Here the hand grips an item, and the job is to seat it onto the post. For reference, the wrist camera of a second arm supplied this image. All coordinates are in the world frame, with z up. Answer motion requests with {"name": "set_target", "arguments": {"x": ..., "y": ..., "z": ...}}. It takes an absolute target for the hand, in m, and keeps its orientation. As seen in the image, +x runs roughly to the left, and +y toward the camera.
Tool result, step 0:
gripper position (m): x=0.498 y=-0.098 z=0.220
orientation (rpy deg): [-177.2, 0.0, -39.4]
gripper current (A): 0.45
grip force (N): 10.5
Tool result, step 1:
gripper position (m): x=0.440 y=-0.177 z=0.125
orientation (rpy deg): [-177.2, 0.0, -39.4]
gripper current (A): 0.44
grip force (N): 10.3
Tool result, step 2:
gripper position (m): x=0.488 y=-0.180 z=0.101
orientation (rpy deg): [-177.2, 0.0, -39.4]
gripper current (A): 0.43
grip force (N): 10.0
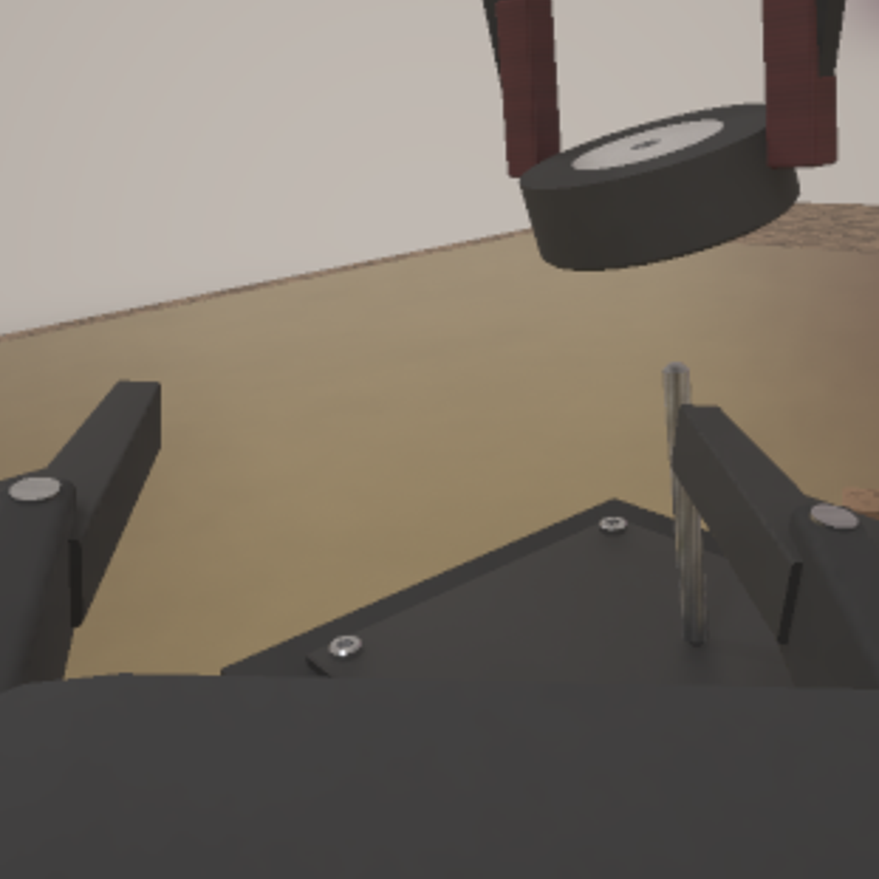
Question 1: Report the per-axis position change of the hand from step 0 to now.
x=-0.010 y=-0.082 z=-0.119
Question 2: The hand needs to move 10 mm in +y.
{"name": "set_target", "arguments": {"x": 0.488, "y": -0.170, "z": 0.101}}
